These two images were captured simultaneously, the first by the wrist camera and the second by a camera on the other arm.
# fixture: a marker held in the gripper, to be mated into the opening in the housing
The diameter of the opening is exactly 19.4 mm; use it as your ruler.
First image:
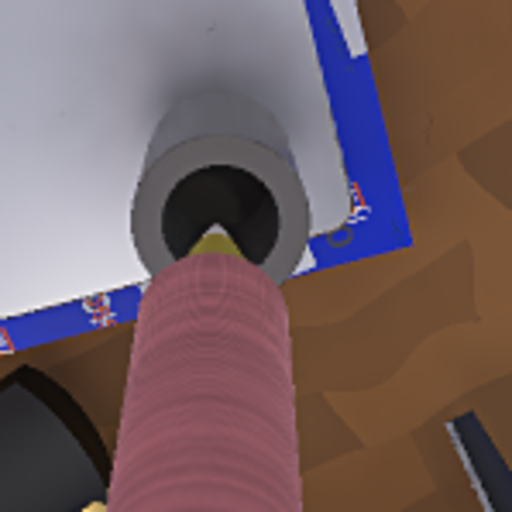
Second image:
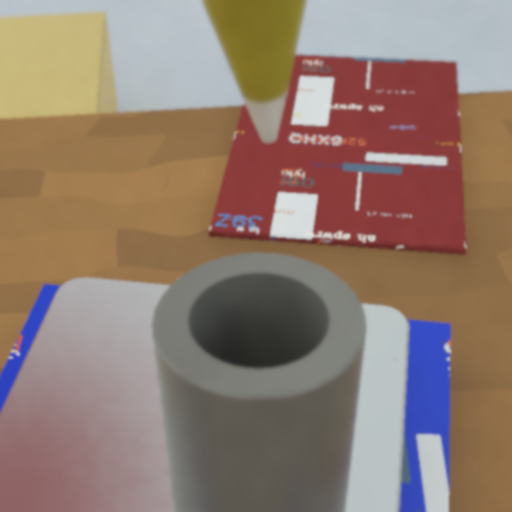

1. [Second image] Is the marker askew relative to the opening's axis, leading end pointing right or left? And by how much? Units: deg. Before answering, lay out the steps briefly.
Leading end at (268, 137)
10 mm back along its center line: (262, 66)
If it were straight, that would be at (269, 59)
The difference has a component of 7.3 px left
At about 8.94 px/mm, that's 7.3 / 8.94 = 0.8 mm
Its rear end leans asin(0.8 / 10) = 5° that way, so its leading end points right
Answer: right, 5°
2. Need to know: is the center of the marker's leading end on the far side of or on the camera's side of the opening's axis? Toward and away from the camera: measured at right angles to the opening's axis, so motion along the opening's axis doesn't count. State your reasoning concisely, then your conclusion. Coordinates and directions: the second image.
The second image: leading end at (268, 137), opening at (258, 318)
The first image: leading end at (216, 231), opening at (220, 223)
Let g be the gap along the axis, d the offset away from the second image's camera, and s the offset to the right in the second image
s ≈ 1.2 mm
In the second image it looks 21.6 mm out along the axis: 0.74 g + 0.68 d = 21.6
In the first image it looks 1.1 mm out along the axis: 0.23 g - 0.9 d - 0.37 s = 1.1
Solving: g = 24.9 mm, d = 4.7 mm
Answer: far side
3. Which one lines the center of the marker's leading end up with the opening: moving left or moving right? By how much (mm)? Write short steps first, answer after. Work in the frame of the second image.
Leading end at (268, 137), opening at (258, 318)
Gap along the axis ≈ 25.2 mm
Pushed straight in, it lands at (267, 296)
Its miss has a component of 9.0 px right
Scale that way ≈ 7.2 px/mm
Offset = 9.0 / 7.2 = 1.2 mm
Answer: left, 1.2 mm
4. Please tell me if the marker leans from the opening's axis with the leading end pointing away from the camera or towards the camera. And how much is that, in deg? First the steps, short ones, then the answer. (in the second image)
If it were straight, the marker would be seen about 59° from end-on
It's seen about 51° from end-on
Its rear end leans 59 - 51 = 8° towards the camera, so its leading end points away from the camera
Answer: away, 8°
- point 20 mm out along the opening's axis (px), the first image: (221, 253)
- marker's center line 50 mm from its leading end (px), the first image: (209, 407)
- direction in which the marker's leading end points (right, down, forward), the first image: [0.02, -0.43, 0.90]
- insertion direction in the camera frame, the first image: [0.00, -0.28, 0.96]
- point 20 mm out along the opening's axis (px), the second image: (258, 196)
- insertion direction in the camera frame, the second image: [0.03, 0.69, 0.72]
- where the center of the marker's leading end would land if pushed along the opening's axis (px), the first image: (216, 195)
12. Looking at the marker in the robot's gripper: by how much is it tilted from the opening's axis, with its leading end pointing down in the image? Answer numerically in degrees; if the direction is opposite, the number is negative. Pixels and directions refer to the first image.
-9
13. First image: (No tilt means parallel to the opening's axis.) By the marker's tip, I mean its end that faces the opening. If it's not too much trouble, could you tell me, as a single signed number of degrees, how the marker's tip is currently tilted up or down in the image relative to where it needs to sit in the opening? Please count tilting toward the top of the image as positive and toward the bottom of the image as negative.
+9°
